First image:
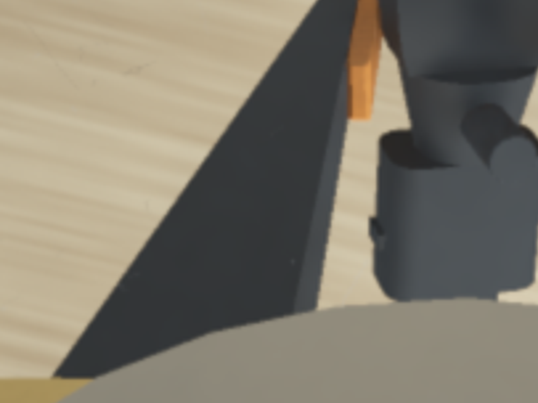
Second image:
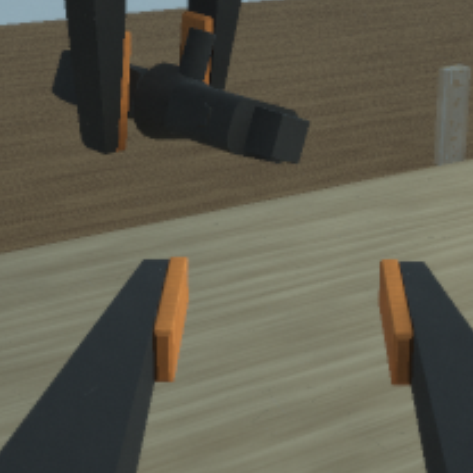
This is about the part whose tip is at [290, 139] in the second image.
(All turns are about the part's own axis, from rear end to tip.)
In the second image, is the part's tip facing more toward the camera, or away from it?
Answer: Toward

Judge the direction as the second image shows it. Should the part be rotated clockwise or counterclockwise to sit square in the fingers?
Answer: Counterclockwise

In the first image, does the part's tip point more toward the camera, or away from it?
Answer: Away
